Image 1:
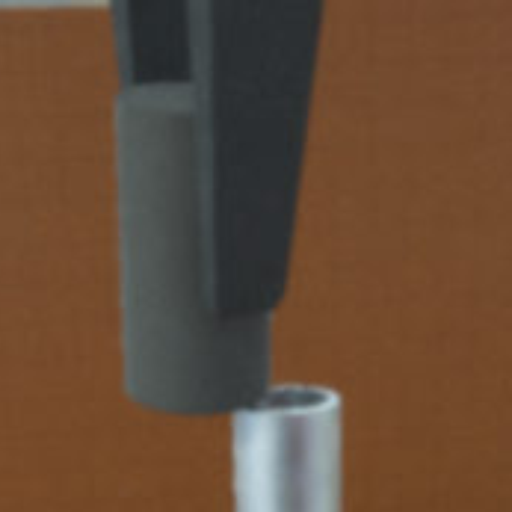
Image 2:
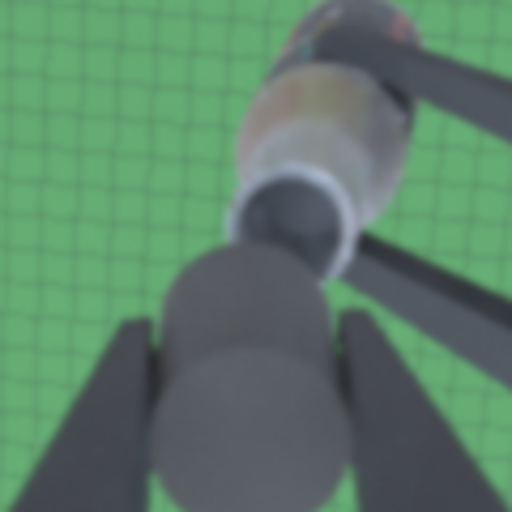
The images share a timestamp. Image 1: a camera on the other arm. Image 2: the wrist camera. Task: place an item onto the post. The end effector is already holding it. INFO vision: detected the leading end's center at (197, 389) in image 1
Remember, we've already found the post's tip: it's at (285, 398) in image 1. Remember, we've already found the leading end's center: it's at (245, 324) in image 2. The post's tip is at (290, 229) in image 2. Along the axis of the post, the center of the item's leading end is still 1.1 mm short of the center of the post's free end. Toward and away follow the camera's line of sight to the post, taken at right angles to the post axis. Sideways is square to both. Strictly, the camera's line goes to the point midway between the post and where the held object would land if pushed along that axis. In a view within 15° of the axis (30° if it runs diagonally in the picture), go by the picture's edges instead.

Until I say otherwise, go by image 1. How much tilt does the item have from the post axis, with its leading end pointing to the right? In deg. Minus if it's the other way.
-3
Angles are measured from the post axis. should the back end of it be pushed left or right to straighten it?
left
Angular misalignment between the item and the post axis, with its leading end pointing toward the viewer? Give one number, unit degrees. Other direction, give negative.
-7
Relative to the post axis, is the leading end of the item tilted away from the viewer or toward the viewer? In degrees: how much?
7° away
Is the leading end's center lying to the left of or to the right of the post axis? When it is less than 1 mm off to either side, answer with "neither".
left
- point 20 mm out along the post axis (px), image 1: (280, 199)
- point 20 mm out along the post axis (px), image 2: (264, 297)
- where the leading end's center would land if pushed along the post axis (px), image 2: (247, 320)
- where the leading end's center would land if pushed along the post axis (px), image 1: (198, 400)
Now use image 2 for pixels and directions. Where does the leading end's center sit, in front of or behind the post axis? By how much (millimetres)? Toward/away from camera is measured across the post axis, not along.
9.3 mm behind
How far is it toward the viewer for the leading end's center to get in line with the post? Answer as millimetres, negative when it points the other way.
9.3
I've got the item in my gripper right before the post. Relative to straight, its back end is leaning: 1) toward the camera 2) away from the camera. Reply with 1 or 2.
1
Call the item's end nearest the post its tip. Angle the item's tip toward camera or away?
toward
